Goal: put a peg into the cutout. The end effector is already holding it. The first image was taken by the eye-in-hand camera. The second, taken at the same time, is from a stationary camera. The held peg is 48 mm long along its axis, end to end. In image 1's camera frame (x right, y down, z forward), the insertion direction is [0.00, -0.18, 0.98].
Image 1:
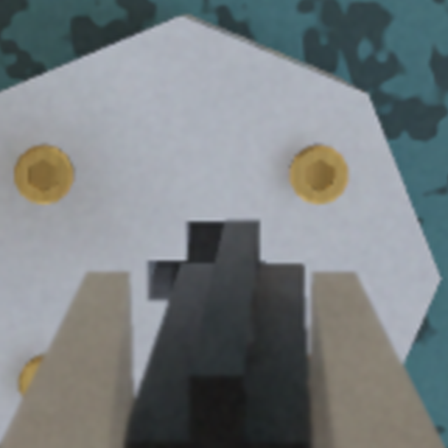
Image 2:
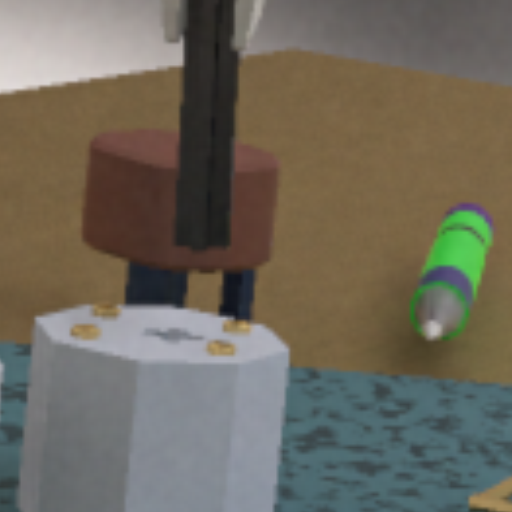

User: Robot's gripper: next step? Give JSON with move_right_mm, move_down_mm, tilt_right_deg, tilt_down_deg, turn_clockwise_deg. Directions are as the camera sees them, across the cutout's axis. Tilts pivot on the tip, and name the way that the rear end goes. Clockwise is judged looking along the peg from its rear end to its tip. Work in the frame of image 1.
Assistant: {"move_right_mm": -3.0, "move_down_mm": 2.6, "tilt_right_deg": 2, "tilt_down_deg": -2, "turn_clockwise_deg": 0}
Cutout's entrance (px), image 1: (206, 280)
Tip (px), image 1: (242, 280)
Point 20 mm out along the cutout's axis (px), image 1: (204, 322)
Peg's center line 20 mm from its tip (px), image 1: (234, 338)
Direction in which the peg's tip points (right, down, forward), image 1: [0.04, -0.21, 0.98]
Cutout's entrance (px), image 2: (174, 335)
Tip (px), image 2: (201, 245)
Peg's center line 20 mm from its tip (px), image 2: (207, 133)
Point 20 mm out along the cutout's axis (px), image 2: (185, 222)
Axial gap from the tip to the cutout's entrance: 15.8 mm
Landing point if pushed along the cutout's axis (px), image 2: (193, 334)
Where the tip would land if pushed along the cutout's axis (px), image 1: (240, 250)

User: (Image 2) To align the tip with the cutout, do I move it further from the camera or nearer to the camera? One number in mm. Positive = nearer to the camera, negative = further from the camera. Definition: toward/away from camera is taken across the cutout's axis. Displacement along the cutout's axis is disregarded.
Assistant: 2.2

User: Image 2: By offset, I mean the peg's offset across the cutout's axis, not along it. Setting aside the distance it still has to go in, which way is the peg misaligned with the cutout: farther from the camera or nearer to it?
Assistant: Farther
